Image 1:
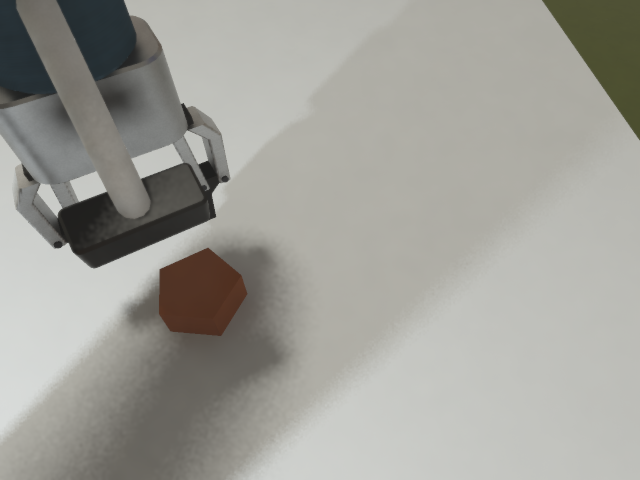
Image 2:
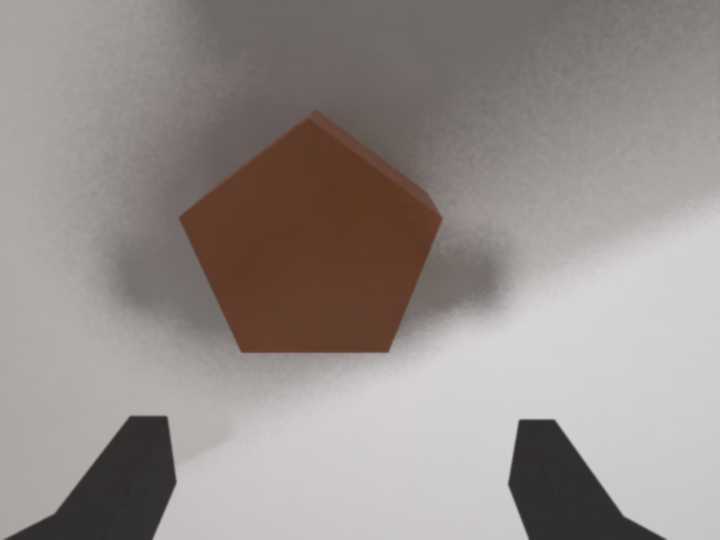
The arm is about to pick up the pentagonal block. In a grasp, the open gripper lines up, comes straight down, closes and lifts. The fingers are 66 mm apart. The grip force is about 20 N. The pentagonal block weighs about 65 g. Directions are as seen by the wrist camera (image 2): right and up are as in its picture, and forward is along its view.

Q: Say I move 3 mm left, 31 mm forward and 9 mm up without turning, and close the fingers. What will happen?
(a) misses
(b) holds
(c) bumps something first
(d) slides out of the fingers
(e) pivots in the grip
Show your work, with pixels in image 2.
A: Open fingertips: (203, 371) and (463, 374)
Their height above the table: 35 mm
Way in: clear.
Between the pads: nothing. They close 8 mm short of it.
Answer: a

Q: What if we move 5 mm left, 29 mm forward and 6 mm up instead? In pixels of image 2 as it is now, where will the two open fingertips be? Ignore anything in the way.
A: (193, 385) and (456, 387)

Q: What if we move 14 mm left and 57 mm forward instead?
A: (194, 384) and (410, 386)

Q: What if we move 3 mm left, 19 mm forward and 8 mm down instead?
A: (188, 455) and (472, 457)

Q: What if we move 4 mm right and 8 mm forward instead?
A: (204, 437) and (519, 440)

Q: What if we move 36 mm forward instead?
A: (223, 403) and (472, 405)

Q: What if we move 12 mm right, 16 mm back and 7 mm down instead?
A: (207, 532) and (613, 534)

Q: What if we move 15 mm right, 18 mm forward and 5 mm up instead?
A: (269, 402) and (556, 405)

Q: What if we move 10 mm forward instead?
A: (190, 434) and (498, 436)
